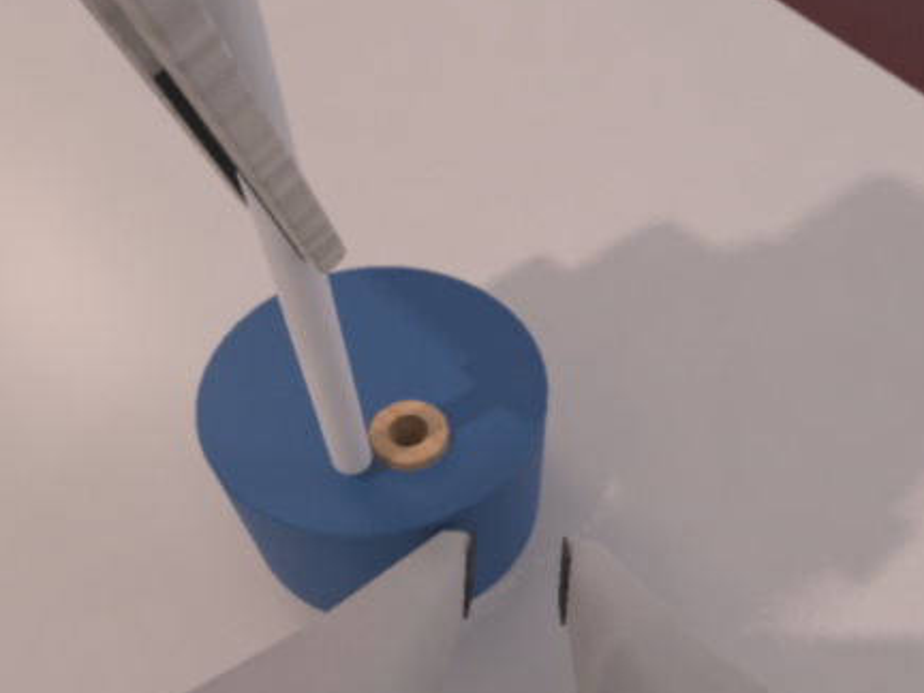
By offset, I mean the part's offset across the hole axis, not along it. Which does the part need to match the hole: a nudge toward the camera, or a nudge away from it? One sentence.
It needs a nudge away from the camera.
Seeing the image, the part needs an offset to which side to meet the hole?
The right
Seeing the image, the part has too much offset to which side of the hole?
The left
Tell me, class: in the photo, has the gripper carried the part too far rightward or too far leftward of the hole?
It has carried it too far leftward.
